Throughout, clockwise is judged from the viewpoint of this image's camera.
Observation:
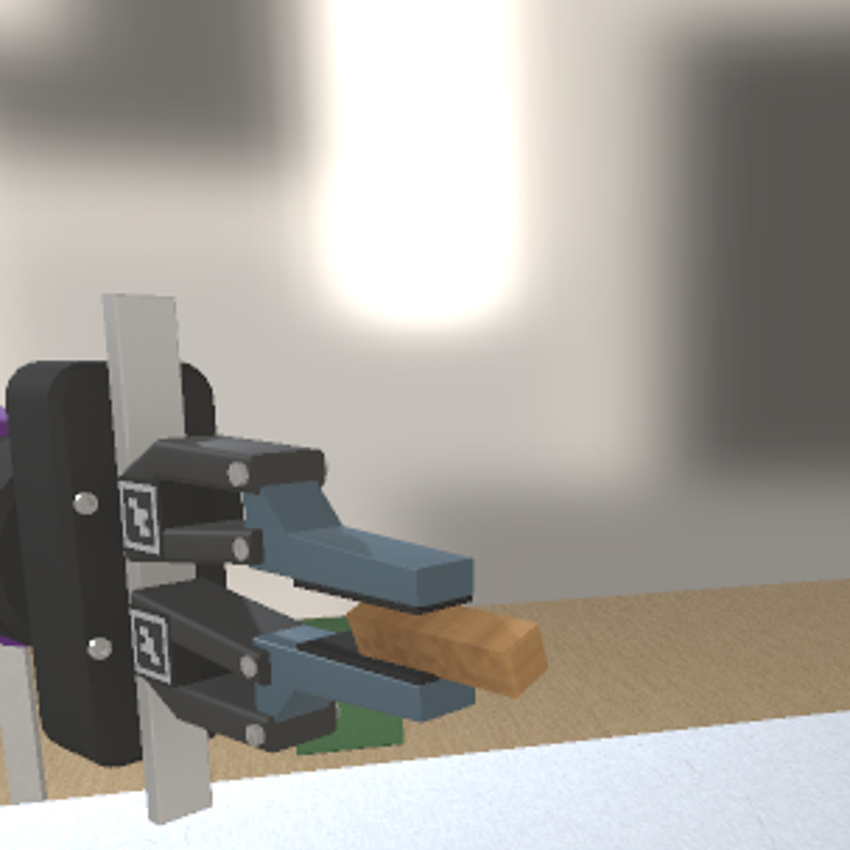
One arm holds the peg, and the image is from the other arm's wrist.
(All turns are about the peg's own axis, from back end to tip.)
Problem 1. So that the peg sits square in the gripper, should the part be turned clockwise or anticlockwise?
clockwise

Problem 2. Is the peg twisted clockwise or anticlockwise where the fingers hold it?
anticlockwise
